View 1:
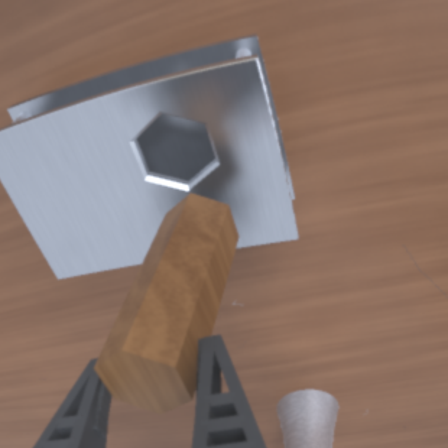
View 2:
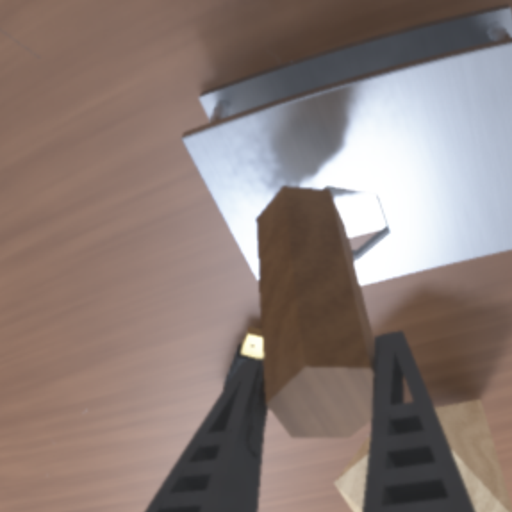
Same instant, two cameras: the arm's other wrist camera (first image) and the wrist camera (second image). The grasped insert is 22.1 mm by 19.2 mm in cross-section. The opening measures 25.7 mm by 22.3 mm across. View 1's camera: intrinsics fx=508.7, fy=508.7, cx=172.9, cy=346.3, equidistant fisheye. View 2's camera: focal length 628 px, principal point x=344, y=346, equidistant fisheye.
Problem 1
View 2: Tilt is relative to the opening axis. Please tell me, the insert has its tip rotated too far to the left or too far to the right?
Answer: Too far to the left.
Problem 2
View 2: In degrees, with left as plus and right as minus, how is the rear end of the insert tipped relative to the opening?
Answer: -7°
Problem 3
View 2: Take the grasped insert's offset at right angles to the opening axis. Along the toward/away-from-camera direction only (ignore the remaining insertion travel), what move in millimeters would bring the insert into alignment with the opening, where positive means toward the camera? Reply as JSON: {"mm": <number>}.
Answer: {"mm": -13.4}
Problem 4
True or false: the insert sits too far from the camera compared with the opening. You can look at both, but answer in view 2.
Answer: False
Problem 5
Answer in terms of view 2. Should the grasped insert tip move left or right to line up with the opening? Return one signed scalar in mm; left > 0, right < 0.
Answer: -10.9
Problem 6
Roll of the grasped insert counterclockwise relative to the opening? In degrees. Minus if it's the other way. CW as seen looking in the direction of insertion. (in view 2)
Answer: 2
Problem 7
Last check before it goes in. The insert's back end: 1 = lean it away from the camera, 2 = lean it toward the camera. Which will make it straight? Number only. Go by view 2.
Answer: 1
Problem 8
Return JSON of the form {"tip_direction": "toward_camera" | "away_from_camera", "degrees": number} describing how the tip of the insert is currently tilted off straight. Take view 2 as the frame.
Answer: {"tip_direction": "away_from_camera", "degrees": 2}
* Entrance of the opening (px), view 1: x=174, y=152
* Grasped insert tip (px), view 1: x=202, y=224
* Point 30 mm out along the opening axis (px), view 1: x=159, y=205
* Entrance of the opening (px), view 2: x=342, y=224
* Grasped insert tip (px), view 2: x=300, y=221
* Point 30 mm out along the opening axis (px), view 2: x=343, y=297
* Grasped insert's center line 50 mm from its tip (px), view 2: x=324, y=373
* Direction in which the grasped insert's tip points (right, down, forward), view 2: [-0.14, -0.71, 0.69]
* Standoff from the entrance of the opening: 17.4 mm
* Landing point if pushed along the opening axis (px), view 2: x=303, y=182
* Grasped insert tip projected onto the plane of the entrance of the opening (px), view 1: x=207, y=193
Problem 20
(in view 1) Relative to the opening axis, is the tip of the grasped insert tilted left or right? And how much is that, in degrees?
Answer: Right, 7°
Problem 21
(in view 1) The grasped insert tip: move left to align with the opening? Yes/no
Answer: Yes
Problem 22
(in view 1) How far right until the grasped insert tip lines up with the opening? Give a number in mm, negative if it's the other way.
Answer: -12.4
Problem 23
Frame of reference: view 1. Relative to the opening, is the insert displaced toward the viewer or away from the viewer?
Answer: Away from the viewer
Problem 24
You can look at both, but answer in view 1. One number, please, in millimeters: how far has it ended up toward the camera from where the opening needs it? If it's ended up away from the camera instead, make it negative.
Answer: -12.0 mm
